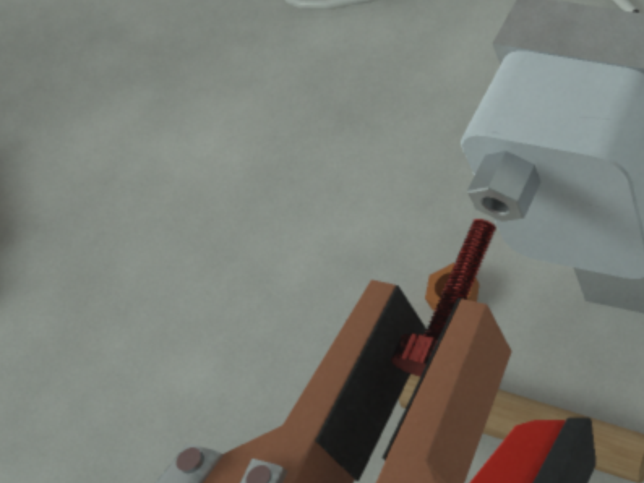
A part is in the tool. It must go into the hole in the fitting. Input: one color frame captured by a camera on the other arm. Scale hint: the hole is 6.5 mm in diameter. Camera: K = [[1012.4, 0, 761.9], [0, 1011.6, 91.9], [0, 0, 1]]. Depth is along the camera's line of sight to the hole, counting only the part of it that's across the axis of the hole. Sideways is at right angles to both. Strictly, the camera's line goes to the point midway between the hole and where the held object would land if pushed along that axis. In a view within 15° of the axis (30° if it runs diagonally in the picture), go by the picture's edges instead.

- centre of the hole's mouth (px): [495, 206]
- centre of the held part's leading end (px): [484, 224]
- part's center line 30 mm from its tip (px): [434, 344]
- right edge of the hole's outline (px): [507, 211]
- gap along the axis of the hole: 4 mm
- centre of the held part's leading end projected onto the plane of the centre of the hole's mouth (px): [492, 209]
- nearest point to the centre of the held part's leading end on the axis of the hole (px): [488, 220]
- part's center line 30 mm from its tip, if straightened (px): [429, 338]
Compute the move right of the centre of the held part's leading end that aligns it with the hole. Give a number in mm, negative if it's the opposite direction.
0
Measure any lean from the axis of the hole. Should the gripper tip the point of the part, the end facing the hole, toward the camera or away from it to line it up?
Away from it
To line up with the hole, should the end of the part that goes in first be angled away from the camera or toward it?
away
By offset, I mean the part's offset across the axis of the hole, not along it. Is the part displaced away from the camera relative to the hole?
Yes
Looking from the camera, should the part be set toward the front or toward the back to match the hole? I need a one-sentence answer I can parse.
It should be set toward the front.
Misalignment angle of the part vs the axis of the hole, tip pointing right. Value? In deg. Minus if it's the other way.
-3
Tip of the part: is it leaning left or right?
Left.
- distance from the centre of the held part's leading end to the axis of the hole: 2 mm
